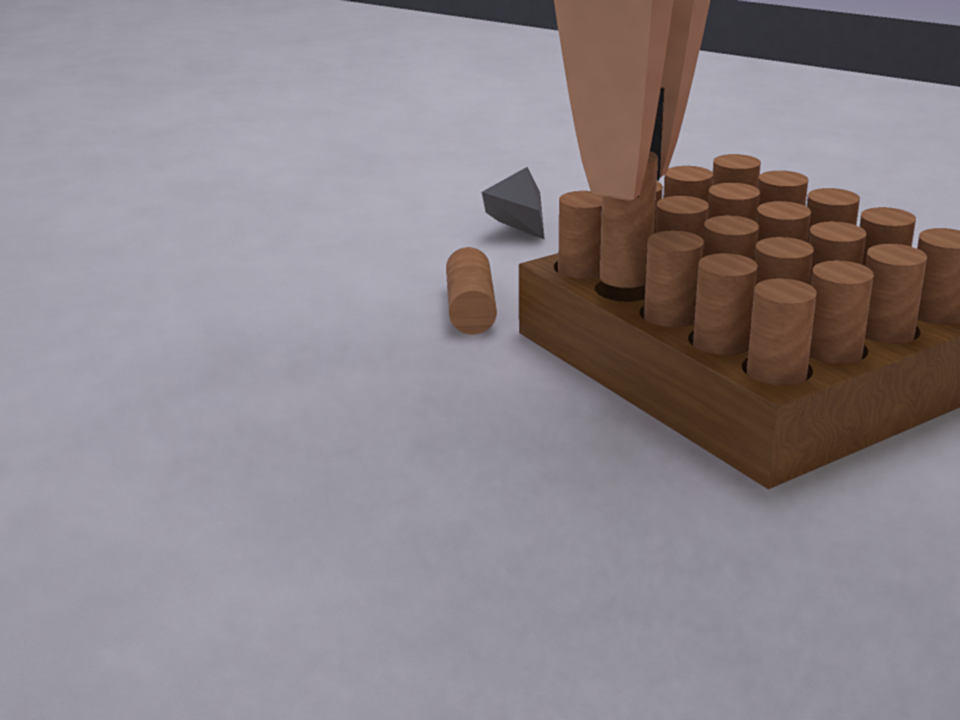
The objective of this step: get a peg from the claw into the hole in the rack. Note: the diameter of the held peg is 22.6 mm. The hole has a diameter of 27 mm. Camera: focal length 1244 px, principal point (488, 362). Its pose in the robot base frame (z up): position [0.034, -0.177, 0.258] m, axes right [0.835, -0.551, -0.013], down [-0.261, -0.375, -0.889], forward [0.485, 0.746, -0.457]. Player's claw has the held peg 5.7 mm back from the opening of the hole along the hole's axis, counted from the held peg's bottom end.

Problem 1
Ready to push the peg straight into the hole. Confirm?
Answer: Yes. It's lined up and straight, so push it straight in.

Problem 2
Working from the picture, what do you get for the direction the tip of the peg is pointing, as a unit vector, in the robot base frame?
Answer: [0.00, 0.00, -1.00]

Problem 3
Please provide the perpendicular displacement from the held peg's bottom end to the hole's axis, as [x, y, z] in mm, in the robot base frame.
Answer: [0.0, 0.0, 0.0]

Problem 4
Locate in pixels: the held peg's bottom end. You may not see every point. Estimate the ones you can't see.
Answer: (625, 277)

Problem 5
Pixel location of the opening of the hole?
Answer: (625, 289)

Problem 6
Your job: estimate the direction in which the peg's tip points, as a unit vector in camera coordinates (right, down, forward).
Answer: [0.01, 0.89, 0.46]

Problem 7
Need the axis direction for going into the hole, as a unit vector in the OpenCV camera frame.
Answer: [0.01, 0.89, 0.46]

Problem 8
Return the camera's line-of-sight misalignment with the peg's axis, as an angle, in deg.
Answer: 67°

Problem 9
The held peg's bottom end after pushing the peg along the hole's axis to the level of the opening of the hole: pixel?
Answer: (625, 289)

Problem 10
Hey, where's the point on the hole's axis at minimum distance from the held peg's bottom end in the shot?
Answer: (625, 277)

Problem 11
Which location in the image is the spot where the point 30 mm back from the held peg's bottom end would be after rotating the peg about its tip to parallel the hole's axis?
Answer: (628, 212)
